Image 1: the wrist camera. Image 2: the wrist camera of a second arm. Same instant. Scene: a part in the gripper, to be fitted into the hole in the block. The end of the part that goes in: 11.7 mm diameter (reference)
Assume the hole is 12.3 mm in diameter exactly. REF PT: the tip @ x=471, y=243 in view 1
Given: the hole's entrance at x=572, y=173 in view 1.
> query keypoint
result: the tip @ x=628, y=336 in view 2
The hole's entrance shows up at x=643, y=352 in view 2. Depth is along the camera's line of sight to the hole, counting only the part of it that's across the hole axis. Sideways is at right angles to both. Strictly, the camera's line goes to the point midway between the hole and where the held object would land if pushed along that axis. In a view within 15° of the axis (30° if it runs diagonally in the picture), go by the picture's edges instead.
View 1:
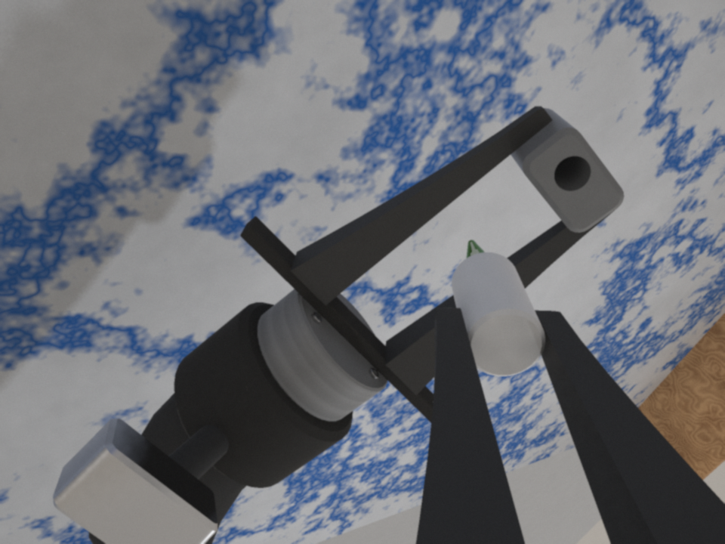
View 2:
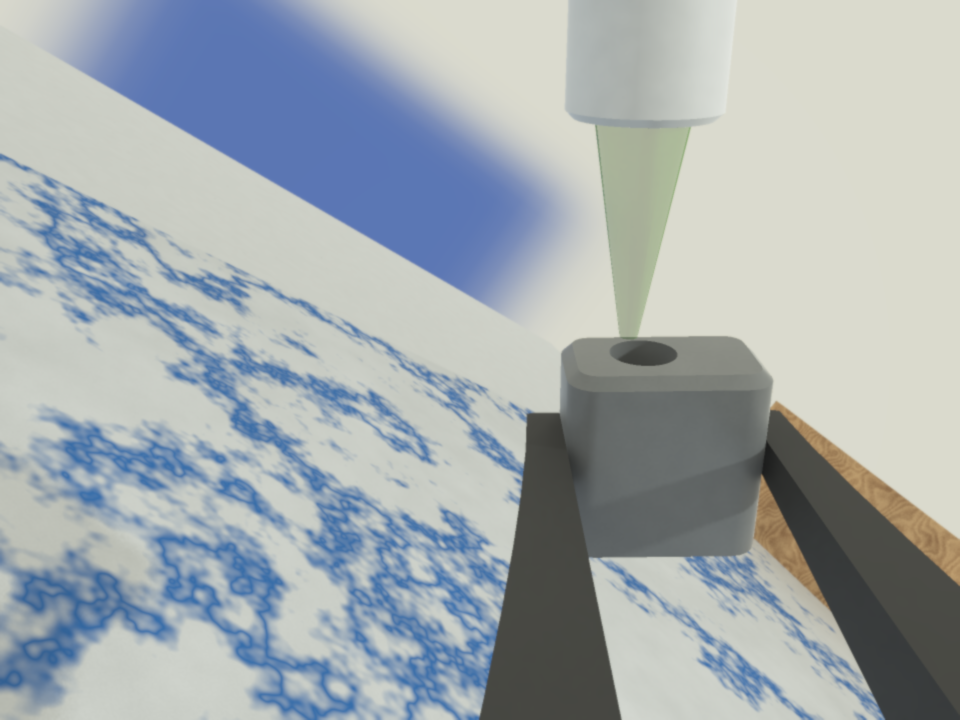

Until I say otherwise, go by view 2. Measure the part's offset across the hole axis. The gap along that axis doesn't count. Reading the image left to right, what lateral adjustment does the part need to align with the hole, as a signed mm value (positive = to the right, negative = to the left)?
+2.4 mm
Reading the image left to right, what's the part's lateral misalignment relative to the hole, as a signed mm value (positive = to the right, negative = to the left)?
-2.4 mm
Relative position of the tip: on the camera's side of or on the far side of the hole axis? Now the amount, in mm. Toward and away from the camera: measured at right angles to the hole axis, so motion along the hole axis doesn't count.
camera's side, 39.6 mm
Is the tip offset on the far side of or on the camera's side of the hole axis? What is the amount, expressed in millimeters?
camera's side, 39.6 mm
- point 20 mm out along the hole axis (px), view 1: x=589, y=191
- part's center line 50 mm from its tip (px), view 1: x=496, y=318
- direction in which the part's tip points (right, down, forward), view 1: [0.02, -0.43, 0.90]
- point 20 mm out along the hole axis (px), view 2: x=649, y=245
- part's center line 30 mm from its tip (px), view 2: x=644, y=102
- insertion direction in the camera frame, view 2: [0.02, 0.92, 0.39]
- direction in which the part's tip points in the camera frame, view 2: [0.00, 0.92, 0.39]
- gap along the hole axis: 18.4 mm
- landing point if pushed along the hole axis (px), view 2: x=621, y=457
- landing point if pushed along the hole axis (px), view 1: x=464, y=223
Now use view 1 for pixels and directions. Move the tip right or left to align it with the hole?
right
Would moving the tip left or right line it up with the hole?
right
